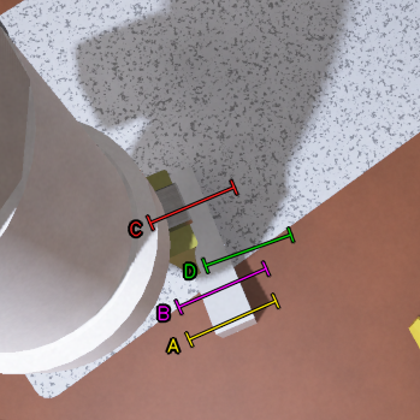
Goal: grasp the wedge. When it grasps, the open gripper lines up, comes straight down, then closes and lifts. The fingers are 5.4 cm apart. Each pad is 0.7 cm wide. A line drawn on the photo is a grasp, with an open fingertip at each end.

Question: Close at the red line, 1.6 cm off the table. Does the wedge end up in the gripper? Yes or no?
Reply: No
